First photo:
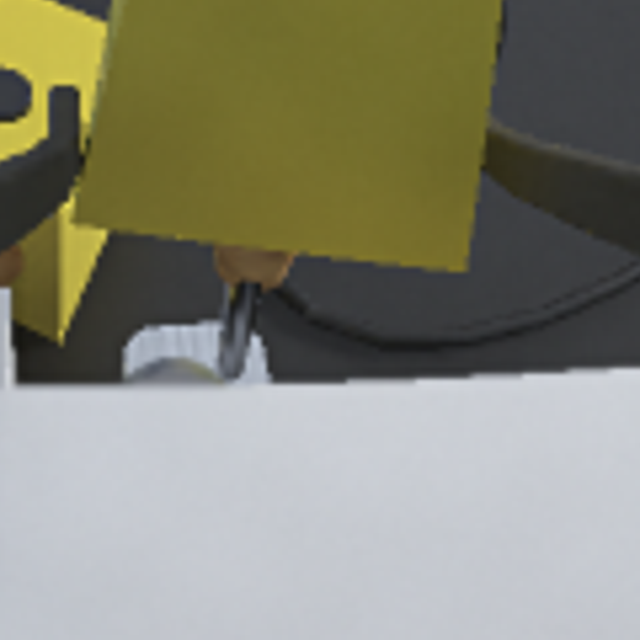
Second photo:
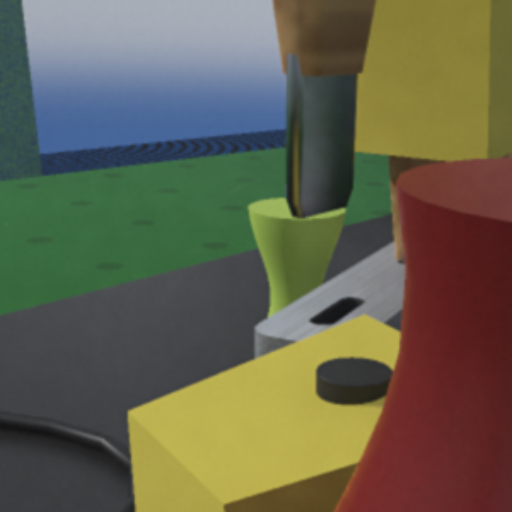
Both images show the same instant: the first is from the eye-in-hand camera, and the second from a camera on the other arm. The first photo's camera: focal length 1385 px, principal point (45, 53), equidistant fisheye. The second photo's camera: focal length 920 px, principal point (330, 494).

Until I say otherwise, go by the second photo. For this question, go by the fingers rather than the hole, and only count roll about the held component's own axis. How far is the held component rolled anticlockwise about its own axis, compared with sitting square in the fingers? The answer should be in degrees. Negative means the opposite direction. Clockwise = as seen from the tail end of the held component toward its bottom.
-9

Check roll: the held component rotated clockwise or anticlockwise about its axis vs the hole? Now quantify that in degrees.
13° clockwise

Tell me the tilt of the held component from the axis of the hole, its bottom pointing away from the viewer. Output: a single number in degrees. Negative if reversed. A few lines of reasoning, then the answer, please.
If it were straight, the held component would be seen about 78° from end-on
It's seen about 78° from end-on
Its tail end leans 78 - 78 = 0°
So: 0

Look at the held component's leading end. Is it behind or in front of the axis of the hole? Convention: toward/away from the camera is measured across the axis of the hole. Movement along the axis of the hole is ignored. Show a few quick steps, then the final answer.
The second photo: bottom at (319, 211), hole at (337, 310)
The first photo: bottom at (232, 333), hole at (209, 442)
Let g be the gap along the axis, d the offset away from the second photo's camera, and s the offset to the right in the second photo
s ≈ -3.8 mm
In the second photo it looks 16.9 mm out along the axis: 0.95 g + 0.31 d = 16.9
In the first photo it looks 14.0 mm out along the axis: 0.46 g - 0.66 d - 0.6 s = 14.0
Solving: g = 19.2 mm, d = -4.4 mm
So: In front

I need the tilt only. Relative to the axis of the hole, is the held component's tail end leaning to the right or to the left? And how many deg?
0°
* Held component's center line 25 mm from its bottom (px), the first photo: (256, 218)
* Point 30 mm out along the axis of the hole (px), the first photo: (234, 328)
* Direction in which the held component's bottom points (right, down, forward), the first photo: [0.00, 0.67, 0.74]
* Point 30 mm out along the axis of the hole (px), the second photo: (344, 142)
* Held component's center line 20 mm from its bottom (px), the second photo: (323, 86)
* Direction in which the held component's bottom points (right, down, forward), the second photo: [-0.03, 0.87, 0.49]
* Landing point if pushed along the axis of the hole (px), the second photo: (317, 317)
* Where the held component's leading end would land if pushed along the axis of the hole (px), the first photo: (216, 404)
